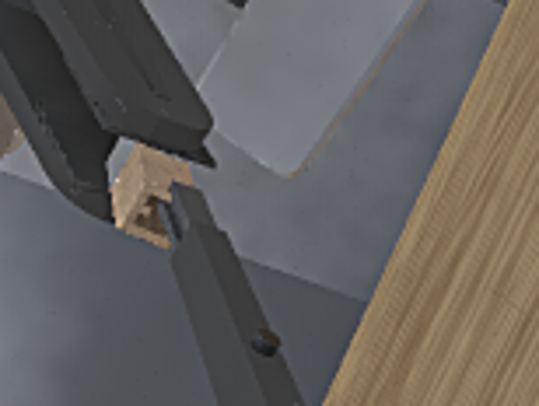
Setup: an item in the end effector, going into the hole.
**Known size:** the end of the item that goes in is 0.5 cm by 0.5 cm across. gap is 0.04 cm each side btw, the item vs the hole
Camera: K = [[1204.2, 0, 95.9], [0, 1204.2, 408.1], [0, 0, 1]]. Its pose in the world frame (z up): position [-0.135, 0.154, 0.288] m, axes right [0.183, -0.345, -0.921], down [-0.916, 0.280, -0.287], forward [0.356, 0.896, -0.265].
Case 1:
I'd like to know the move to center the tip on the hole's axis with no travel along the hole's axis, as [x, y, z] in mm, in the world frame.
[-3.5, 4.9, 0.2]
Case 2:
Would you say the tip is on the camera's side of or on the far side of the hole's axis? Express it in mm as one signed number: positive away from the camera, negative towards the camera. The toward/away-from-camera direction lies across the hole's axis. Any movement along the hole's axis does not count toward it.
-5
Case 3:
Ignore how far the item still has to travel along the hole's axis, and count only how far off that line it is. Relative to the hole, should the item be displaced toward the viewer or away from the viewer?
Away from the viewer
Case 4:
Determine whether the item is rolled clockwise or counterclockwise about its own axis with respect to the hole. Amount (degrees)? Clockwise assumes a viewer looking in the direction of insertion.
Unclear from this view: probably between 20° clockwise and 9° counterclockwise. A closer look or another angle would help.
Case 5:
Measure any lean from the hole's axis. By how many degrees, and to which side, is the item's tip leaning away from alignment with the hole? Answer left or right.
4 degrees, left
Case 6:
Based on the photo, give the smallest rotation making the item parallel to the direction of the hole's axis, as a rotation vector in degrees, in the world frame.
[-4, 6, 3]
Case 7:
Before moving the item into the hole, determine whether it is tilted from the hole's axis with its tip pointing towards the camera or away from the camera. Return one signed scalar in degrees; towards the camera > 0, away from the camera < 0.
6
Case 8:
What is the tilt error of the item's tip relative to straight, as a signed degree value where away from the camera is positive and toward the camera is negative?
-6°
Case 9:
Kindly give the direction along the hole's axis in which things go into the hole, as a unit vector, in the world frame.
[0.82, 0.57, 0.01]
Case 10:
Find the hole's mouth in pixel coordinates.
(157, 216)
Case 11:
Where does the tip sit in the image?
(179, 198)
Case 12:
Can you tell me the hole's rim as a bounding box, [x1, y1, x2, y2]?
[134, 194, 180, 237]
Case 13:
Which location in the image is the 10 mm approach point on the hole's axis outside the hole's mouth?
(164, 247)
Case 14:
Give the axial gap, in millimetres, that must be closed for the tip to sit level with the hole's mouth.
5 mm
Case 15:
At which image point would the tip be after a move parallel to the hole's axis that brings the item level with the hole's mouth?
(175, 183)
